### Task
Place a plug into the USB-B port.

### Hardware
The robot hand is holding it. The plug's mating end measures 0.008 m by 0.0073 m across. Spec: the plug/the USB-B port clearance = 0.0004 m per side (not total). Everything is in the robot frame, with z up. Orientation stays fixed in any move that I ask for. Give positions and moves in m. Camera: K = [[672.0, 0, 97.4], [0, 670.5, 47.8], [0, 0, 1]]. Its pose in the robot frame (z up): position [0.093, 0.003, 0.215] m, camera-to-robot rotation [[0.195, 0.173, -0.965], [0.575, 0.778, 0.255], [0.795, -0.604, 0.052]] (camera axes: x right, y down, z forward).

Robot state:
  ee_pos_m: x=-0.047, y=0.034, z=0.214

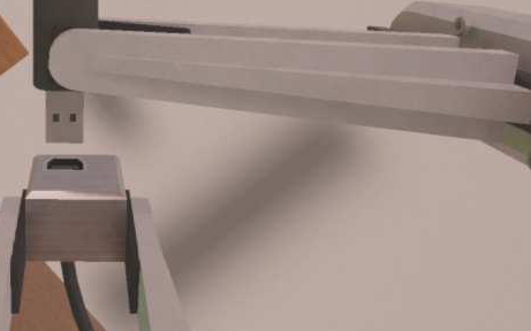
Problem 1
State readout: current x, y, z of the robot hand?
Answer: x=-0.047, y=0.034, z=0.214

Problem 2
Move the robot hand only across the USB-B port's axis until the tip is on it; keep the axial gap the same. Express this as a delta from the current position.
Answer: x=-0.016, y=0.002, z=0.002
